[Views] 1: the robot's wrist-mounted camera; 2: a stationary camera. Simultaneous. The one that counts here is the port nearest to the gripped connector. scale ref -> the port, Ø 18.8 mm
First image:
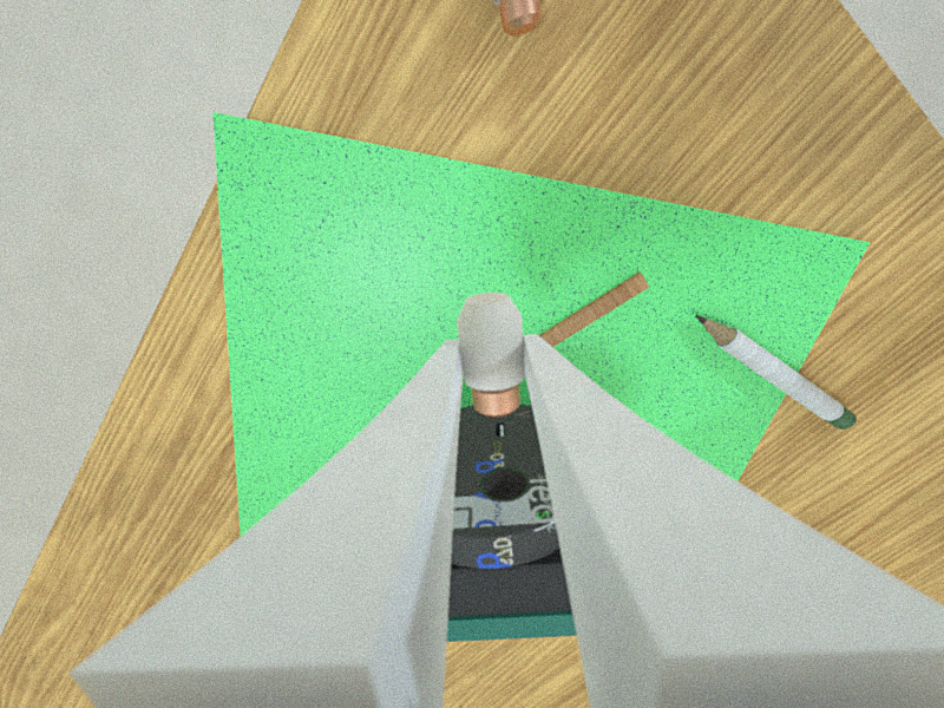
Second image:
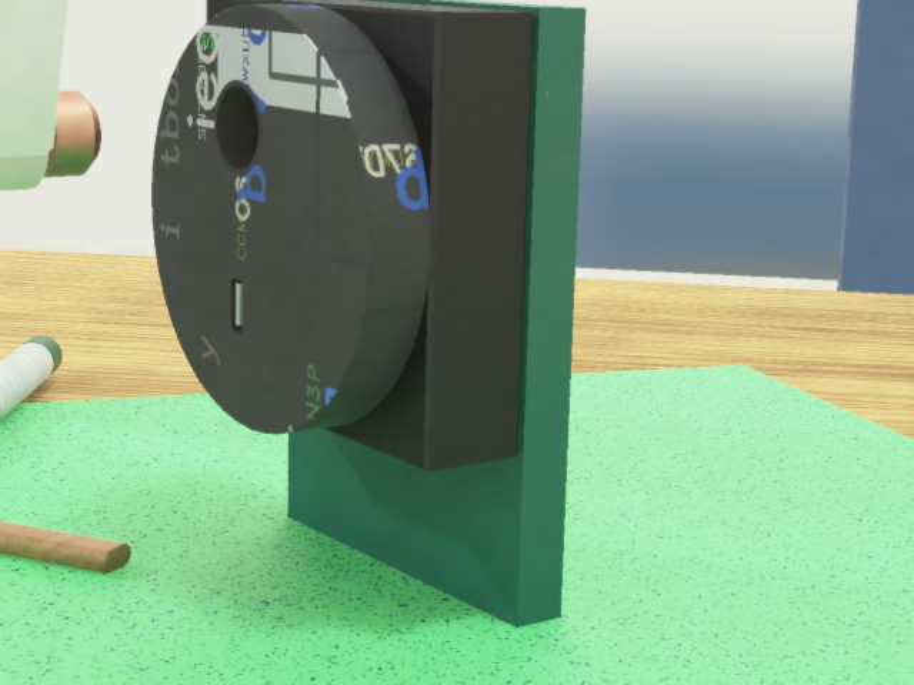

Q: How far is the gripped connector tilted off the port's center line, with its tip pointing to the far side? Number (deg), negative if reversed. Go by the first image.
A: 0

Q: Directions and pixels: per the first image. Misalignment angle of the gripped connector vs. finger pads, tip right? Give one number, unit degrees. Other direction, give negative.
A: 1
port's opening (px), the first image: (504, 483)
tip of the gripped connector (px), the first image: (497, 408)
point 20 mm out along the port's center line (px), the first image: (500, 444)
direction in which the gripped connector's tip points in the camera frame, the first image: [0.10, 0.92, 0.38]
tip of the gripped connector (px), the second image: (88, 132)
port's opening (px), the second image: (237, 127)
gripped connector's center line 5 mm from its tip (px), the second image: (66, 133)
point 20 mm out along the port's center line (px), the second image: (157, 130)
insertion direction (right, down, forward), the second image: [0.80, -0.10, 0.59]
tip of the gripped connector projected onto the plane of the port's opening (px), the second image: (237, 127)
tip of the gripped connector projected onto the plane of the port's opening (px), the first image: (504, 483)
